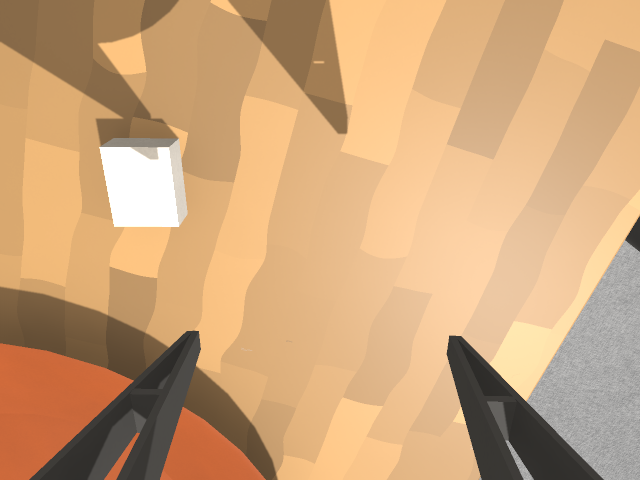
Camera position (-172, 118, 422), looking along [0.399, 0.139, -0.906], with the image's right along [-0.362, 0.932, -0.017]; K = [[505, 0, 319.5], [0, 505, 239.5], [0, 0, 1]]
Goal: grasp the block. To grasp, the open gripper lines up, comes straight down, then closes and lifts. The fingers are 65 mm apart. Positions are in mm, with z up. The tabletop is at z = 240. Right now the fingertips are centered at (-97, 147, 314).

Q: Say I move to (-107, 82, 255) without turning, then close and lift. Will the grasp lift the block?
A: No.

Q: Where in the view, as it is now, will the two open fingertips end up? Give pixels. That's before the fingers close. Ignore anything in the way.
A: (65, 156) and (255, 159)
